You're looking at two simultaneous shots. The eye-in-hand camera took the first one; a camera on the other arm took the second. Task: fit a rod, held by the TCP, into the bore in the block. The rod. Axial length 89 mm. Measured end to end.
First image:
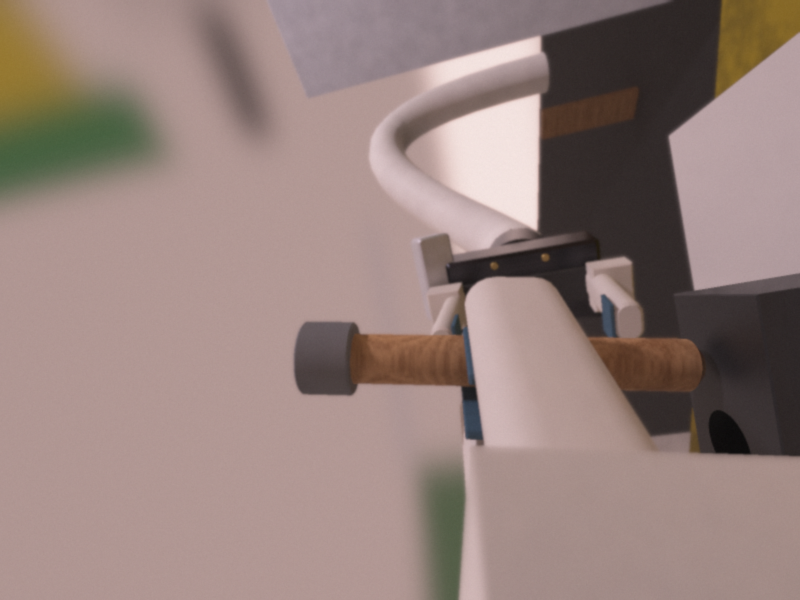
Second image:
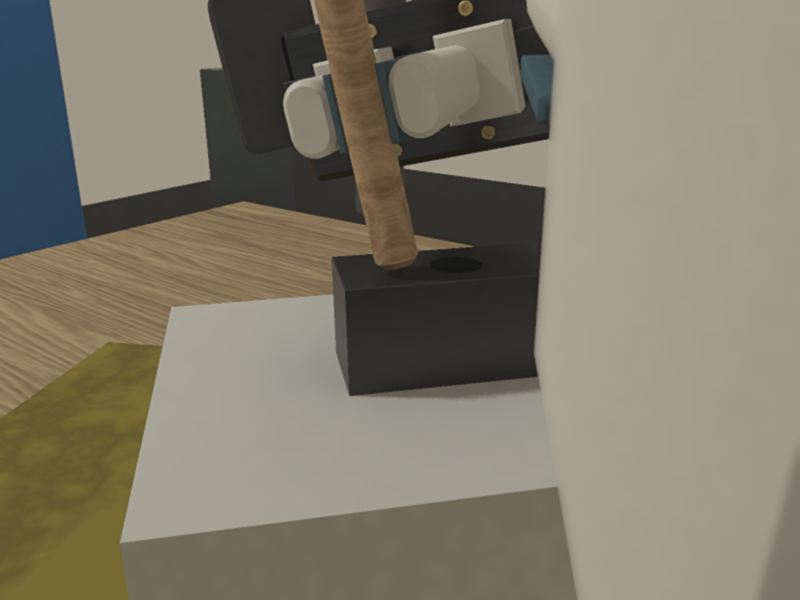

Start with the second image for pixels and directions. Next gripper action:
Swing the rod's tail end 12° right and 3° closer to the camera, pivoting on its tip. Shift the rod 15.8 mm right and 7.5 mm farther from the camera. Then push it straight in.
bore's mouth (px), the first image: (728, 444)
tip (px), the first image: (694, 365)
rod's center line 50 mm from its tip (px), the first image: (469, 360)
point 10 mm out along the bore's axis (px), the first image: (678, 450)
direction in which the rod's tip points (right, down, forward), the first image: [1.00, 0.01, -0.06]
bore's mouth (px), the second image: (456, 264)
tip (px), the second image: (398, 265)
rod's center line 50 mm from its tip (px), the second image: (355, 74)
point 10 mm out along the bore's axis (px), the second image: (456, 229)
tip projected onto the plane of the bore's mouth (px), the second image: (398, 273)
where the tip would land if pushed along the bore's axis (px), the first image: (706, 363)
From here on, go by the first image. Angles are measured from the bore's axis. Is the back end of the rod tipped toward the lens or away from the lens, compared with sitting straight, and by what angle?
Toward the lens, 8°
